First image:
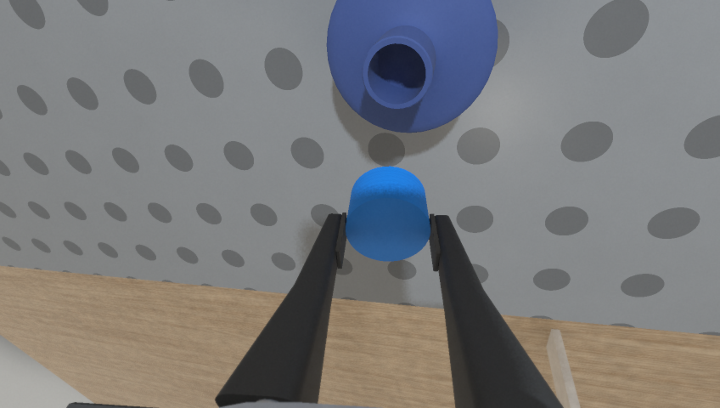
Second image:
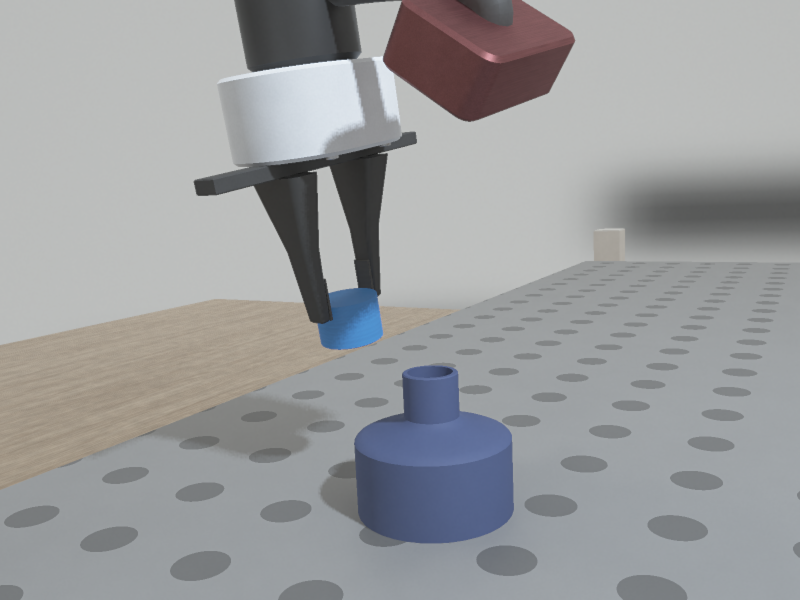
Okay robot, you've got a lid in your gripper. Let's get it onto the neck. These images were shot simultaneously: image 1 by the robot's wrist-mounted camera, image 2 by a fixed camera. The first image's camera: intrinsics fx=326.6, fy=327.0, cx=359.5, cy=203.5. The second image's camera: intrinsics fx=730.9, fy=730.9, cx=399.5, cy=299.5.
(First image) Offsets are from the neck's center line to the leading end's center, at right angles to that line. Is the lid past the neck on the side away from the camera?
Yes
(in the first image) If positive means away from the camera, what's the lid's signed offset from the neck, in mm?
+40.8 mm
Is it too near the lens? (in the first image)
No
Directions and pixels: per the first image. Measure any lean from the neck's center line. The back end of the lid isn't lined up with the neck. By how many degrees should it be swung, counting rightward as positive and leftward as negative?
-9°
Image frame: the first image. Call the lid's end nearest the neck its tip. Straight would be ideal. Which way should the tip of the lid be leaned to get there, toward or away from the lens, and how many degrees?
Toward the lens, 3°
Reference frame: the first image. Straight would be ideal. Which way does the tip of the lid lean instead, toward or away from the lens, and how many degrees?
Away from the lens, 3°
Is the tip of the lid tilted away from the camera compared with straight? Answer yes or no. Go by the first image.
yes
